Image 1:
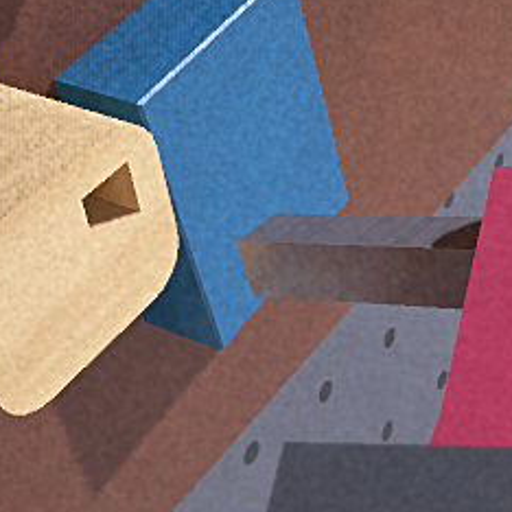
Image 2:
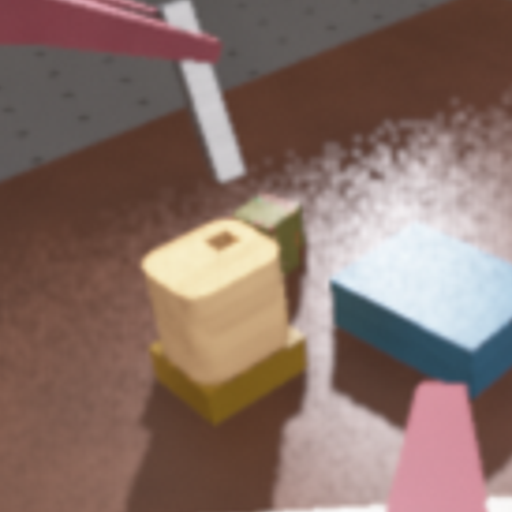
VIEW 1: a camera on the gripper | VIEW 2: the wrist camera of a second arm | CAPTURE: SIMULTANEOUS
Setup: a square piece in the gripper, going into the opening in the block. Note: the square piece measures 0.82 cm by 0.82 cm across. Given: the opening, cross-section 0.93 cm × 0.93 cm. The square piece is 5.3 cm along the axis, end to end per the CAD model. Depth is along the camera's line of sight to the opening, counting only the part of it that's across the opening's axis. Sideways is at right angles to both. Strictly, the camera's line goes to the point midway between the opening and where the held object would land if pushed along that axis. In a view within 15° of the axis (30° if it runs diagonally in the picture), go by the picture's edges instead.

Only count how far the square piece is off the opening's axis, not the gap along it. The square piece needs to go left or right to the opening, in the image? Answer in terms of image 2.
Left

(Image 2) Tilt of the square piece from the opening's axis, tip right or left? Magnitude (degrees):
8° right

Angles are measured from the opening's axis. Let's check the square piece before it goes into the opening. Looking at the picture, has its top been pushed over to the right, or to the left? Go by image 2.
Left

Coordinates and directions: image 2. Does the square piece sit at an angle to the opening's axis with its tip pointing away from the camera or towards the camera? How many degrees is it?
15° towards

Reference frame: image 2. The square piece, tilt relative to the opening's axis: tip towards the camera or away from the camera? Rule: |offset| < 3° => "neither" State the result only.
Towards

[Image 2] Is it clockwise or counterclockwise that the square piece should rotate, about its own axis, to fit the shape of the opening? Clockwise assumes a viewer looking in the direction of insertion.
Counterclockwise
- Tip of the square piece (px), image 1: (264, 254)
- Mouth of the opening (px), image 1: (112, 205)
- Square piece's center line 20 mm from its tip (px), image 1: (375, 258)
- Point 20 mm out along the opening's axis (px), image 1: (221, 243)
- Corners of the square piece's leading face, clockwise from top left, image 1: (236, 241), (275, 213), (292, 266), (253, 295)
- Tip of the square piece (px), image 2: (227, 175)
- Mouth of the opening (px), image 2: (222, 240)
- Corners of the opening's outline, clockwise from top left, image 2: (201, 241), (225, 229), (243, 240), (219, 252)
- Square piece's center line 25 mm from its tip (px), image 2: (201, 97)
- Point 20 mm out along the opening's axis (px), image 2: (212, 186)
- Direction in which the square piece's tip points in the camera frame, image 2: [0.23, 0.89, 0.39]
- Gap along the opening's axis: 23.9 mm
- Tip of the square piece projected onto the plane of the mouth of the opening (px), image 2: (238, 240)
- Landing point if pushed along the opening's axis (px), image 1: (134, 209)

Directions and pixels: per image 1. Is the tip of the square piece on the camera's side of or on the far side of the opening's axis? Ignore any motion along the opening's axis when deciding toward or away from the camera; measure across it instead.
Far side
